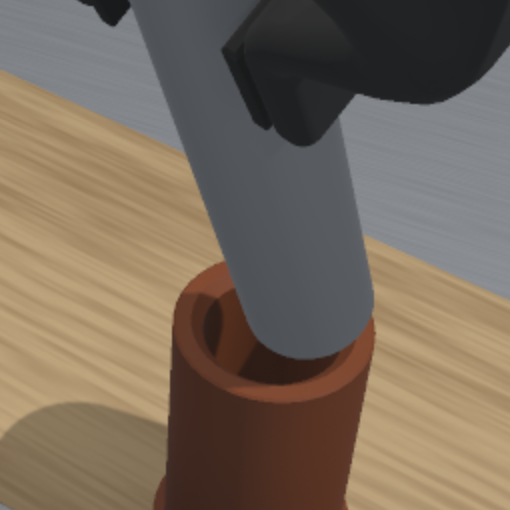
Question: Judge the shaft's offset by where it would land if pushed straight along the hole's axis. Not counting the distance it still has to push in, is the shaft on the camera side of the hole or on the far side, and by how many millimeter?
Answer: On the camera side, 5 mm.
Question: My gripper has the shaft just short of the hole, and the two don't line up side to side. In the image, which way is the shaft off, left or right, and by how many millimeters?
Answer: Right, 5 mm
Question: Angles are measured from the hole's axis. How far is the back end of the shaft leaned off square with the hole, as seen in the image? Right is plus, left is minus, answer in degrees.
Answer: -11°
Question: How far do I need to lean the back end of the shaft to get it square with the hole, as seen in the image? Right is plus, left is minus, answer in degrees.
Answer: 11°
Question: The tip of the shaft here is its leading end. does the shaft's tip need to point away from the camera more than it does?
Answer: no
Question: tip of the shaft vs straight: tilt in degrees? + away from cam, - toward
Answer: +17°
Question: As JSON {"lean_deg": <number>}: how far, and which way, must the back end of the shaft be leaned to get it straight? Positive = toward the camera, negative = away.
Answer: {"lean_deg": -17}
